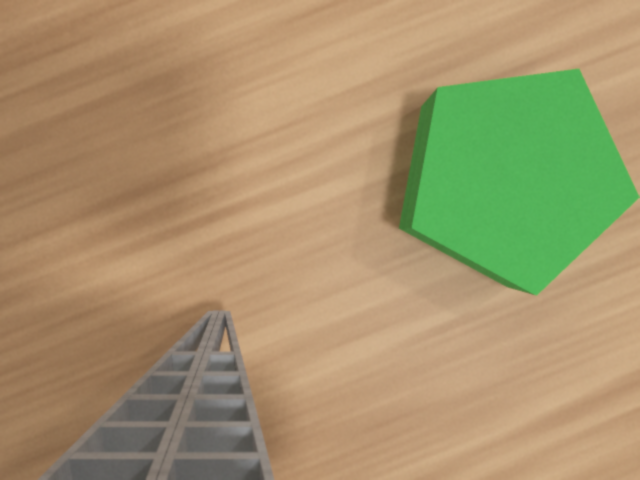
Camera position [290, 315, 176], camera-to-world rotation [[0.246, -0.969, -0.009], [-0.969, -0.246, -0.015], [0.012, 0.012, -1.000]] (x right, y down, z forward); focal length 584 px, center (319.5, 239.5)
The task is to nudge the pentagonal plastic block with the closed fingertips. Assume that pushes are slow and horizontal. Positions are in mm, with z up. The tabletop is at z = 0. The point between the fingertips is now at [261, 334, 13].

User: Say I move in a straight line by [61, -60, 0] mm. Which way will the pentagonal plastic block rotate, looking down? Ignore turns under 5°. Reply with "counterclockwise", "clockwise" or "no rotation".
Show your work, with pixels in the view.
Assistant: The push goes from [219, 317] to [481, 158].
In the view, it goes mostly right.
The center of mass is at [506, 179].
The push's line passes above the center of mass.
Pushing right, above the center of mass, turns it clockwise.
Answer: clockwise
